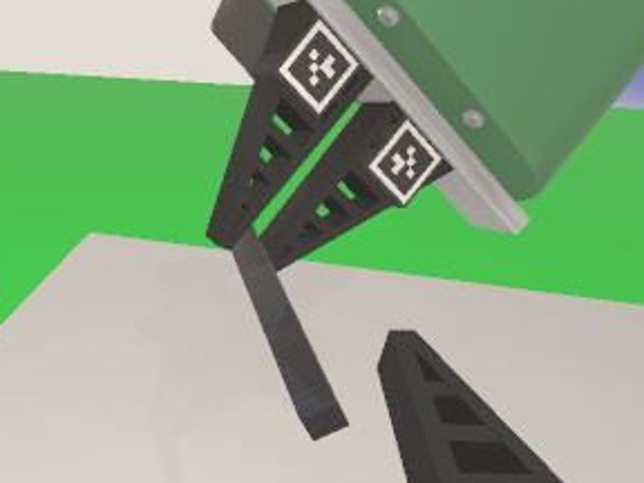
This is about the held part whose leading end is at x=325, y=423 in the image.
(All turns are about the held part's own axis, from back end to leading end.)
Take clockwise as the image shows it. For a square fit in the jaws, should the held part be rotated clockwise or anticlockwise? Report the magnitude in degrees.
16 deg anticlockwise
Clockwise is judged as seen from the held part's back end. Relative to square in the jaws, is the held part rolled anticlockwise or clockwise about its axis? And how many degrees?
16 deg anticlockwise
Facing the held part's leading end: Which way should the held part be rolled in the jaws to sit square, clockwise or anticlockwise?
anticlockwise
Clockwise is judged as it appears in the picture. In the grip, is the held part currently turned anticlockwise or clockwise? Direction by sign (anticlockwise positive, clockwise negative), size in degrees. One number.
-16
